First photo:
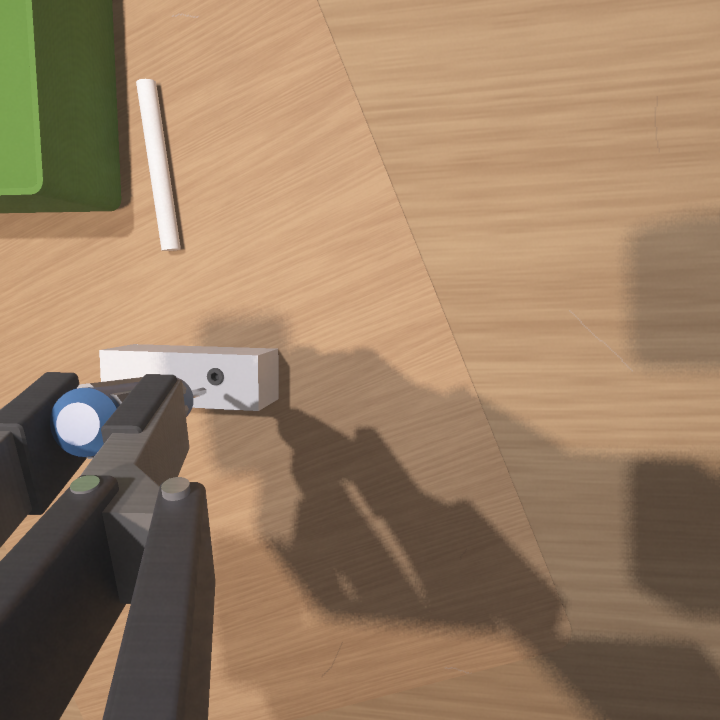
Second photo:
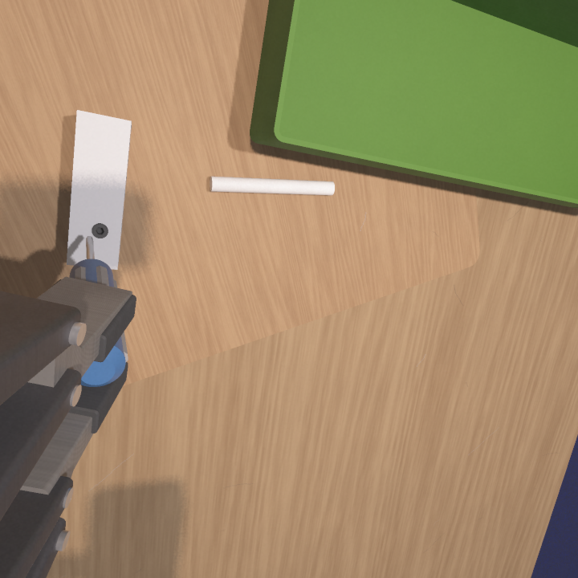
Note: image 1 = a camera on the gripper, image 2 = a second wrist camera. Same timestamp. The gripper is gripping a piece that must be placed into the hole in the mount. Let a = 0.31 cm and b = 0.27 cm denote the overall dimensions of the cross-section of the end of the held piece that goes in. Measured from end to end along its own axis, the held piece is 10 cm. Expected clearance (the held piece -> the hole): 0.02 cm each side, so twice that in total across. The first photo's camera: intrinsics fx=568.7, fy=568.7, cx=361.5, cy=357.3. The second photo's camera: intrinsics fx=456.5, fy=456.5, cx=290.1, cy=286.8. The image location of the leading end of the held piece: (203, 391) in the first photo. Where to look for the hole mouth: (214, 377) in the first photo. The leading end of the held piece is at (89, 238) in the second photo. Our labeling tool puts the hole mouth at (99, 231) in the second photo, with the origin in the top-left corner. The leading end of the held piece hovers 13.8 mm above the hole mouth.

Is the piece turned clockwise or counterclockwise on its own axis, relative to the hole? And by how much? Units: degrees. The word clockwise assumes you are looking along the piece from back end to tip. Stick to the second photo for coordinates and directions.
Can't tell exactly from this view: somewhere between 14 deg clockwise and 20 deg counterclockwise. A closer look or another angle would help.
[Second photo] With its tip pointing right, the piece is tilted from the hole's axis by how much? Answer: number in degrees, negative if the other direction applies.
-5
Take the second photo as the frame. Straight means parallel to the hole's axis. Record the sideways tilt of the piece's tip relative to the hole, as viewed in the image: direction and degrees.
Left, 5°
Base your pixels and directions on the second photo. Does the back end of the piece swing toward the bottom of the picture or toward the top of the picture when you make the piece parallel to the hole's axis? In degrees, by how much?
Up, 12 deg
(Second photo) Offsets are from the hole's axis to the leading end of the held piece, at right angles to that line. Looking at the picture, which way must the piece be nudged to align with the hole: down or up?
Up
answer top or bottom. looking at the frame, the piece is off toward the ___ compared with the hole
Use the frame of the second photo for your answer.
bottom
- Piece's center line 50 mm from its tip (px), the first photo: (158, 403)
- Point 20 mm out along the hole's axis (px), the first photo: (191, 385)
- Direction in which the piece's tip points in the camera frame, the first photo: [-0.01, -0.01, 1.00]
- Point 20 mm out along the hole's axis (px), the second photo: (96, 238)
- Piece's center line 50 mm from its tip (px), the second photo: (92, 289)
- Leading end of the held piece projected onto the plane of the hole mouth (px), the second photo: (92, 233)
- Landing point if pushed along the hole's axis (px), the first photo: (218, 385)
